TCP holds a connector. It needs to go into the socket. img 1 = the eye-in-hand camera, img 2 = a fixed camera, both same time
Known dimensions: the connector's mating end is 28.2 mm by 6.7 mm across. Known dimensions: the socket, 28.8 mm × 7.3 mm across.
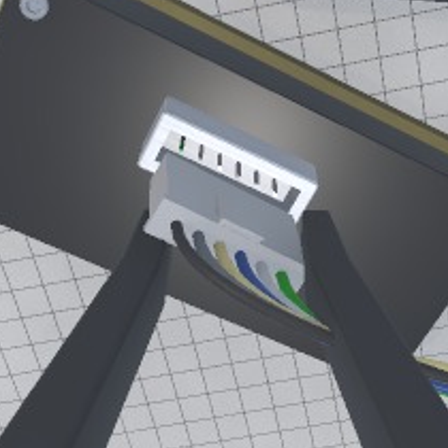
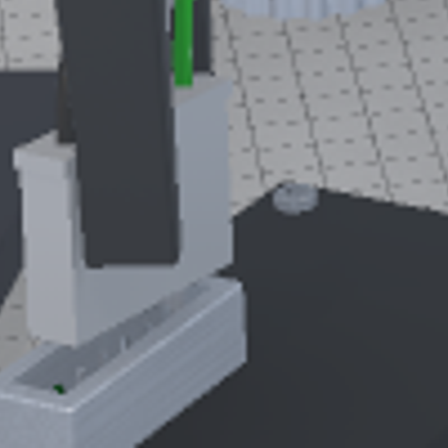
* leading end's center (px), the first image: (222, 197)
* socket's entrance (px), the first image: (228, 175)
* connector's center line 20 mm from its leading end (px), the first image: (229, 245)
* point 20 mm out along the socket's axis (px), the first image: (227, 220)
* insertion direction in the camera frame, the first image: [-0.01, -0.45, 0.89]
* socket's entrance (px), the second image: (113, 333)
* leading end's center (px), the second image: (133, 300)
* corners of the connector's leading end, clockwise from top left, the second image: (28, 339), (186, 253), (233, 263), (76, 349)
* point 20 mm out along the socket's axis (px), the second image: (103, 170)
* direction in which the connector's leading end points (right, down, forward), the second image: [0.01, 0.98, 0.18]
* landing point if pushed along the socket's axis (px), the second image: (135, 337)
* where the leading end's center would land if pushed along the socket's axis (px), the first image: (223, 188)
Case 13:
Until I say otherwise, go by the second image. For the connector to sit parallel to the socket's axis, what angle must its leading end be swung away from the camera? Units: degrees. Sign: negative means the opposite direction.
4
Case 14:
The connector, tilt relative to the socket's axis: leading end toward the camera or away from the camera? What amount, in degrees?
toward, 4 degrees
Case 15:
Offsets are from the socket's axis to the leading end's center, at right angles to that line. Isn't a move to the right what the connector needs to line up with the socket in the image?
No
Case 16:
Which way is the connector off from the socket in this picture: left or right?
right
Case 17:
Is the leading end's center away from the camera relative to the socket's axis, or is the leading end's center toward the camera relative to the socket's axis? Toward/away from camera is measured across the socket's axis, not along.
toward
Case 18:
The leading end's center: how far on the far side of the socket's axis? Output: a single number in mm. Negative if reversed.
-2
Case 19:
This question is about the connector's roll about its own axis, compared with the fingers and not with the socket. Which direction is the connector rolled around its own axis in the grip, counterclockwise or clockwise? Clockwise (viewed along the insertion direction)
clockwise
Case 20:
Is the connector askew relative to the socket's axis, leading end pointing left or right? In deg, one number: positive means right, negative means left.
-1
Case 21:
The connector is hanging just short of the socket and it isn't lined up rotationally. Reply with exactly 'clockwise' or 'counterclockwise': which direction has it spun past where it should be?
clockwise
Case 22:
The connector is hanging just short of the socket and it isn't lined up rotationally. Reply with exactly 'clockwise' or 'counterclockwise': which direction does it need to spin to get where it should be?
counterclockwise
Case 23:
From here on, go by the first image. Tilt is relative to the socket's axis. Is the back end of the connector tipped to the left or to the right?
right
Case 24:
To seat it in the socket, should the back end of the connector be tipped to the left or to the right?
left
